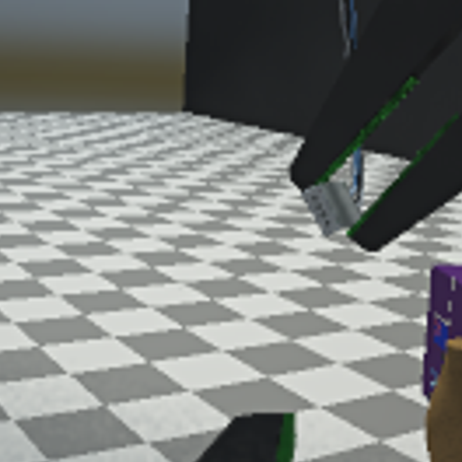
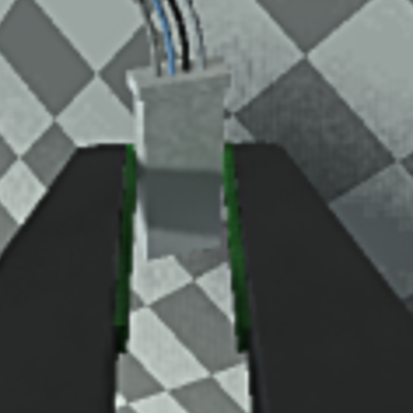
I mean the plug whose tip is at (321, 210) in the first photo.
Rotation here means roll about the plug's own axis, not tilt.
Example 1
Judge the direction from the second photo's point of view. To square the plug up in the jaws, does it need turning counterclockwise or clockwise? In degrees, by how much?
18° clockwise

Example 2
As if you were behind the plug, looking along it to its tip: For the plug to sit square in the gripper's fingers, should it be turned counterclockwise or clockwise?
Clockwise
